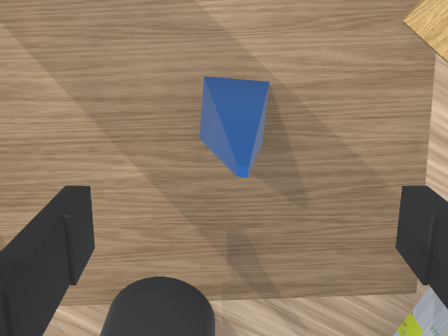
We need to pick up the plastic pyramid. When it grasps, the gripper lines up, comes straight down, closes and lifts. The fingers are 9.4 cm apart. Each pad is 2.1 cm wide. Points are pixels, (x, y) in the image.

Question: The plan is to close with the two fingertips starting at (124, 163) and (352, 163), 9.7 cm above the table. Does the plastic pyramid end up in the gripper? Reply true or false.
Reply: true
